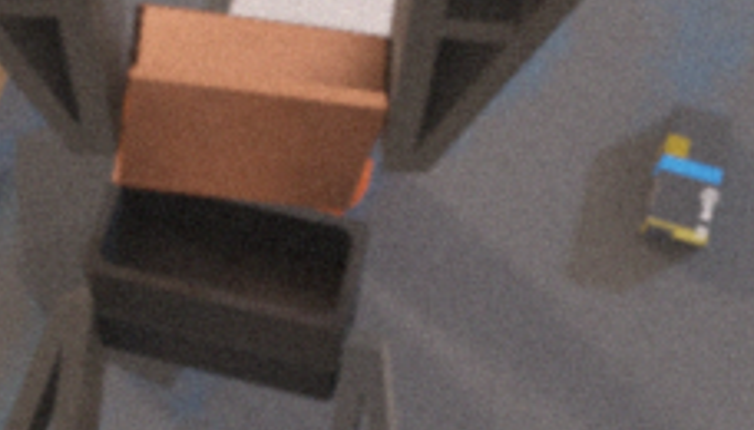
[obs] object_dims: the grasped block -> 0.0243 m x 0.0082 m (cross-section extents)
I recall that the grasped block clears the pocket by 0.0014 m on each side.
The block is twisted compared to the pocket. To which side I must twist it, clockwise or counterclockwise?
Clockwise
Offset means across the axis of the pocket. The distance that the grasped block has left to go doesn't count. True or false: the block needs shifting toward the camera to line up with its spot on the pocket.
True
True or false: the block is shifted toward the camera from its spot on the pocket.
False
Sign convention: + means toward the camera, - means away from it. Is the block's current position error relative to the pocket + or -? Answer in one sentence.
The error is -.
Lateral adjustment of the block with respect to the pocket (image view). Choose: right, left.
Left
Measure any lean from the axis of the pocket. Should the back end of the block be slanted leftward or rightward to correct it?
It should be slanted leftward.
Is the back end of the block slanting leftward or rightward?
It slants rightward.
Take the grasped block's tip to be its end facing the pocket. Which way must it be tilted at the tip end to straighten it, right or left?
right
